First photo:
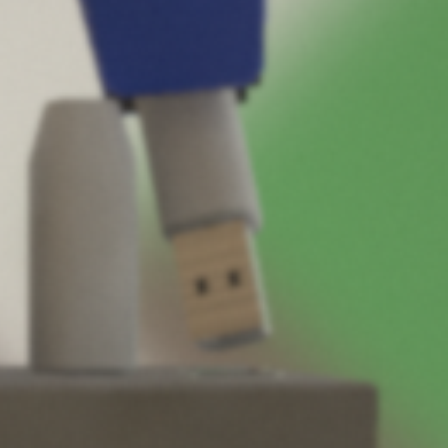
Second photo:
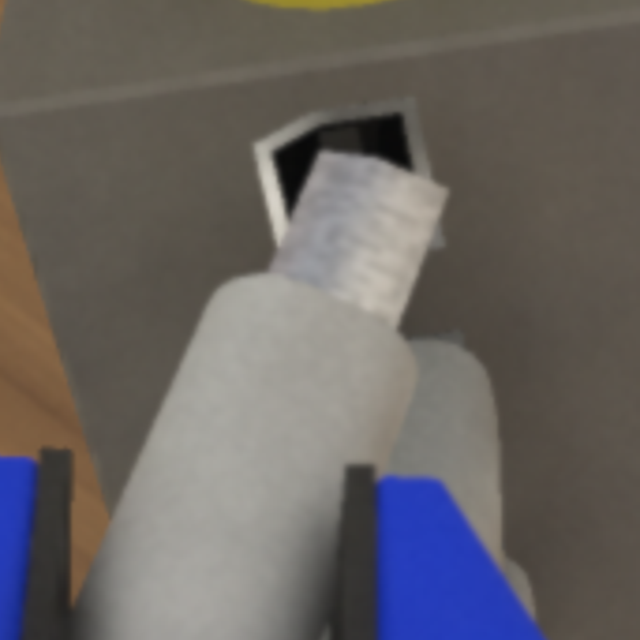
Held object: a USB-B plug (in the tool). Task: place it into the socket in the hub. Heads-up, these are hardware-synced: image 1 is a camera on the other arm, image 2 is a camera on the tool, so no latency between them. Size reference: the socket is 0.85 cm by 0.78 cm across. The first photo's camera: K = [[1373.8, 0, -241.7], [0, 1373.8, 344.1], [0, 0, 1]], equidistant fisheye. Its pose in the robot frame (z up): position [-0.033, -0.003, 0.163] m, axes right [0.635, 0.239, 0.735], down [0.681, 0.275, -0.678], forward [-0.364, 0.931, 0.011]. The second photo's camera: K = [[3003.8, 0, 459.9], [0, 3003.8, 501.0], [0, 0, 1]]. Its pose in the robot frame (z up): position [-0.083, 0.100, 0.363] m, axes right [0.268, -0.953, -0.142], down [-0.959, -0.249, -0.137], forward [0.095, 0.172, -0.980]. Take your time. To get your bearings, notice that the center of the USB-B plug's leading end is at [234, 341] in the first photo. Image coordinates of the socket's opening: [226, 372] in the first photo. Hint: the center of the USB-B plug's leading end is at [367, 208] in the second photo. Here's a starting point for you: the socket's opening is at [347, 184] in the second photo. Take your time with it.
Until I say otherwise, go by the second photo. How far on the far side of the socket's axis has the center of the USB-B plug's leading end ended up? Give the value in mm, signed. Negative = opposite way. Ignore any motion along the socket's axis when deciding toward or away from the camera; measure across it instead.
-0.6
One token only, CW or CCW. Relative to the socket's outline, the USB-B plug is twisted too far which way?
CW
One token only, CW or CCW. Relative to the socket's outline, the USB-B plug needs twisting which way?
CCW
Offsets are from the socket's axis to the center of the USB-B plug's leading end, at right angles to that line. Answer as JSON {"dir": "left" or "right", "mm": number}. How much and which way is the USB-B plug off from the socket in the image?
{"dir": "right", "mm": 1.1}
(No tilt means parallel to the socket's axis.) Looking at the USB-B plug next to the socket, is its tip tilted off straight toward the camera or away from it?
Its tip is tilted off toward the camera.
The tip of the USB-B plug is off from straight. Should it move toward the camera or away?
away
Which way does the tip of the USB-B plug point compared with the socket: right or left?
Right
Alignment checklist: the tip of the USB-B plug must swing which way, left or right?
left
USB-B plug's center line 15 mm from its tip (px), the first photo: [208, 207]
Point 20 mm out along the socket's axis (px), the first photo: [226, 183]
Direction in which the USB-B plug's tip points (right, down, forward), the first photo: [0.10, 0.96, -0.25]
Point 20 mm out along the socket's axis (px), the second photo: [340, 395]
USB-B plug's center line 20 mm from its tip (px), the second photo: [264, 460]
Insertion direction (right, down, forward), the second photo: [-0.01, -0.63, 0.78]
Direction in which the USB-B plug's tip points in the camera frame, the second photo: [0.24, -0.71, 0.66]
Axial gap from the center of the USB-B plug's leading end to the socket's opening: 3.3 mm
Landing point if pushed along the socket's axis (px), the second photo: [368, 176]
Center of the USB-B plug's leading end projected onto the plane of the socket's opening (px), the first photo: [233, 372]
